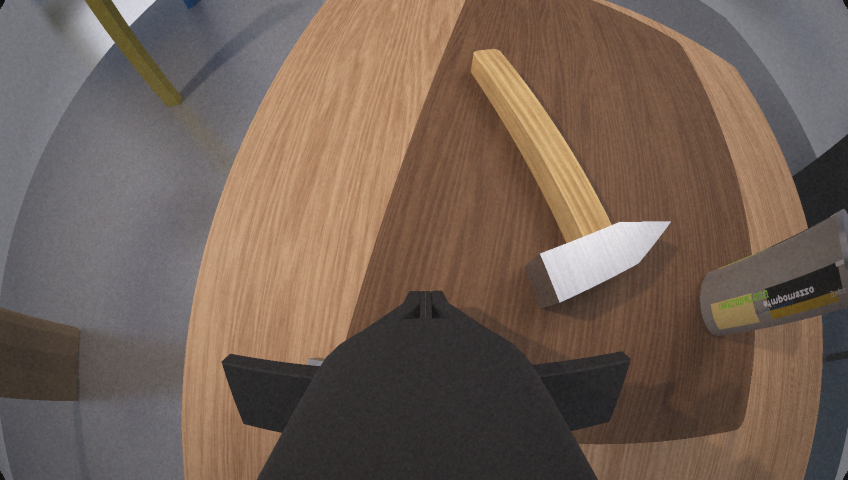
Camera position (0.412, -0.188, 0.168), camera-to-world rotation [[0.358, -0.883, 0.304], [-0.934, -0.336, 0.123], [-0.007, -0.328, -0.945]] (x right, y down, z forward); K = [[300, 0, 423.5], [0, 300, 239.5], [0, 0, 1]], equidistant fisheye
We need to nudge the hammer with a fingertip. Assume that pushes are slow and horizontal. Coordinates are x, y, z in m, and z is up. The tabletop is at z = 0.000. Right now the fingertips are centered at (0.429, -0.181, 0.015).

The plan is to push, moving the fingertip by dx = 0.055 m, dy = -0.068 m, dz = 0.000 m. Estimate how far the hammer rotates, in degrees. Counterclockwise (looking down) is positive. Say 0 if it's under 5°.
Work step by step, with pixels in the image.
The push goes from (425, 303) to (570, 250).
In the image, it goes mostly right.
The center of mass is at (591, 244).
The push's line passes through the center of mass.
Pushing right, through the center of mass, slides it with almost no turn.
Answer: 0
